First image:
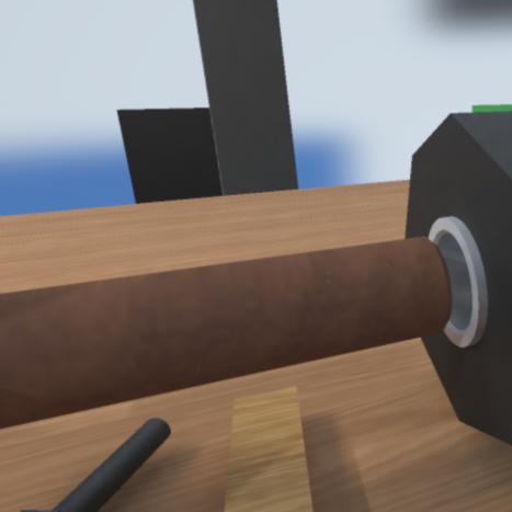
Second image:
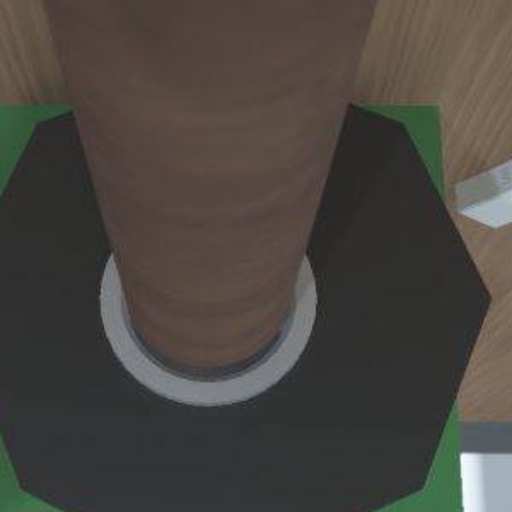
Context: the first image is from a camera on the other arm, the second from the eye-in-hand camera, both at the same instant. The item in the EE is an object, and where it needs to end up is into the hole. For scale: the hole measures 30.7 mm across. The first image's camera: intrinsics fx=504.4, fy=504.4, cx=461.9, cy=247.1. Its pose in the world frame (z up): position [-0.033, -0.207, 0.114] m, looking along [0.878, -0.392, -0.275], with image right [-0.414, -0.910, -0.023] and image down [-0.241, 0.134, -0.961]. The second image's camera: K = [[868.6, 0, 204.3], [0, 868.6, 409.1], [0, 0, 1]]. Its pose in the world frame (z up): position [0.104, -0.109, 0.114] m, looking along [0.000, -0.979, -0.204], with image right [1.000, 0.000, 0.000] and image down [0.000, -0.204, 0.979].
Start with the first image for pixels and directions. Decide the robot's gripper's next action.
It's lined up and straight, so push it straight in.

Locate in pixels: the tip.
(435, 283)

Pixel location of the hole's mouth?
(449, 282)

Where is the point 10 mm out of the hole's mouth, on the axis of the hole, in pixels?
(419, 287)

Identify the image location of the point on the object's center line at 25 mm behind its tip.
(354, 298)

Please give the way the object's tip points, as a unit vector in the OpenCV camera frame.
[0.91, -0.14, 0.39]

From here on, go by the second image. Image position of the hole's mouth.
(208, 296)

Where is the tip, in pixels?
(208, 289)

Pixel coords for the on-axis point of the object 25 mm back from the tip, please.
(208, 234)

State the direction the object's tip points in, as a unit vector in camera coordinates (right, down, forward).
[0.00, 0.20, 0.98]

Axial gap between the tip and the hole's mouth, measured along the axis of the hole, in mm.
4.8 mm

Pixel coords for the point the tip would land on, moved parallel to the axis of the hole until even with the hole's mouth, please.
(208, 298)

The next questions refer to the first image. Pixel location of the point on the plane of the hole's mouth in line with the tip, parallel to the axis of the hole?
(449, 281)
